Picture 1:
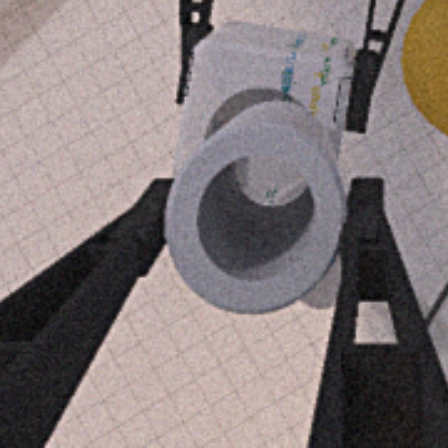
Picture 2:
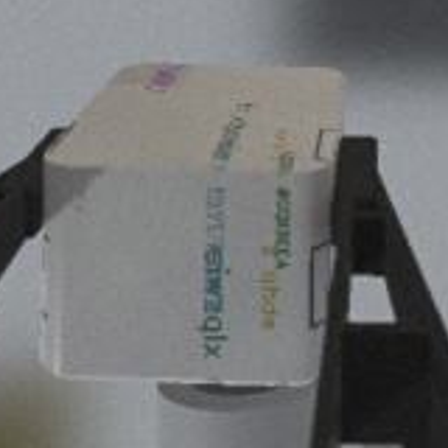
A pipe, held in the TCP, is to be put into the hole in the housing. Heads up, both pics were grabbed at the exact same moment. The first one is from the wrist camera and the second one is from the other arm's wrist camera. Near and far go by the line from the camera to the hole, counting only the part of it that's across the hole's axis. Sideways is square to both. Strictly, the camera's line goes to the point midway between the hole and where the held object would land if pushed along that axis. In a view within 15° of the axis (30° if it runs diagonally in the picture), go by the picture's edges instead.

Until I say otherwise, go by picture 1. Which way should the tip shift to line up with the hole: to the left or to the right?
Left

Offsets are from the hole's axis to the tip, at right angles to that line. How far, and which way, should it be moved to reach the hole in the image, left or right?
5 mm left

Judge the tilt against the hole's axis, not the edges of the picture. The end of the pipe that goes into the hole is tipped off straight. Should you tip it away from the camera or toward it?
toward

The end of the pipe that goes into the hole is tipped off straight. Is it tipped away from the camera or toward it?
away
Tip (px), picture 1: (274, 163)
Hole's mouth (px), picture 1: (261, 145)
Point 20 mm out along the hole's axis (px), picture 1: (248, 170)
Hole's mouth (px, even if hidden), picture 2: (217, 292)
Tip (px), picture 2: (247, 370)
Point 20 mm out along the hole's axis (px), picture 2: (216, 401)
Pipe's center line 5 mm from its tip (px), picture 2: (247, 400)
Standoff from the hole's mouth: 14 mm
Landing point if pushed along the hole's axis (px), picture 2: (248, 294)
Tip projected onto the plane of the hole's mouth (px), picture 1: (281, 147)

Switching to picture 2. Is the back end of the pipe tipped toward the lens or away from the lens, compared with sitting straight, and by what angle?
Toward the lens, 13°

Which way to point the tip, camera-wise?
Toward the camera.

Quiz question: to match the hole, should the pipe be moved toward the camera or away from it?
Away from it
